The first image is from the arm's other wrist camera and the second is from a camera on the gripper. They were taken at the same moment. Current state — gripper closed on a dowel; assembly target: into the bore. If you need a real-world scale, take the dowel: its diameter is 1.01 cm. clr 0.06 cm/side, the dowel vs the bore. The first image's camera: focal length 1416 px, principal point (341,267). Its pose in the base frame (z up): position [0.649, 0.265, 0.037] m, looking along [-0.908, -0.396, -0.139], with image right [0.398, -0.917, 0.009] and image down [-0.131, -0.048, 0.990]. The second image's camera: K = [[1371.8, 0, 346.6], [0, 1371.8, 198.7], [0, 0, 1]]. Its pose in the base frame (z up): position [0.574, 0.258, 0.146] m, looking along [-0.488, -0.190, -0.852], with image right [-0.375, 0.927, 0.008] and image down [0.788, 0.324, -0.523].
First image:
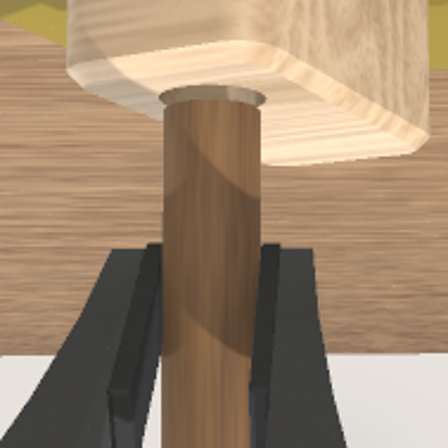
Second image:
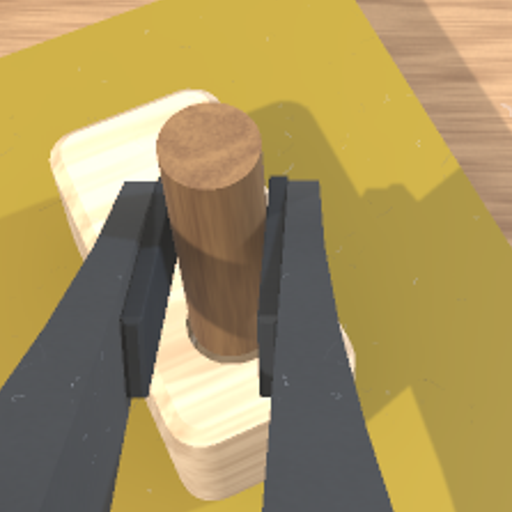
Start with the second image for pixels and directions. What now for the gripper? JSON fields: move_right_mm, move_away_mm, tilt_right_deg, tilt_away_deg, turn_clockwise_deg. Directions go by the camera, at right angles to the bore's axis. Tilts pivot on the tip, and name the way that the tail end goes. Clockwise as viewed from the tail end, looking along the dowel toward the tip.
{"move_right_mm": 0.0, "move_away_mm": 0.2, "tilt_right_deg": 0, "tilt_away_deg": 0, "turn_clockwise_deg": 0}
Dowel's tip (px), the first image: (212,111)
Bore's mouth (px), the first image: (212,98)
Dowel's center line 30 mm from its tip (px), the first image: (211,399)
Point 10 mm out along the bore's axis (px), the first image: (212,192)
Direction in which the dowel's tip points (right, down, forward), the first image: [-0.01, -0.99, 0.14]
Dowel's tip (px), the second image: (232,317)
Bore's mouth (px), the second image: (233,321)
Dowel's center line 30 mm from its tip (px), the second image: (214,182)
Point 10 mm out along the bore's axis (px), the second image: (228,281)
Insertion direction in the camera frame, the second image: [-0.01, 0.52, 0.85]
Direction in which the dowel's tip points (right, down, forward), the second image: [-0.01, 0.52, 0.85]
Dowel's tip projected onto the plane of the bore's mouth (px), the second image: (233,322)
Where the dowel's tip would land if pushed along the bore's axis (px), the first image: (212,98)
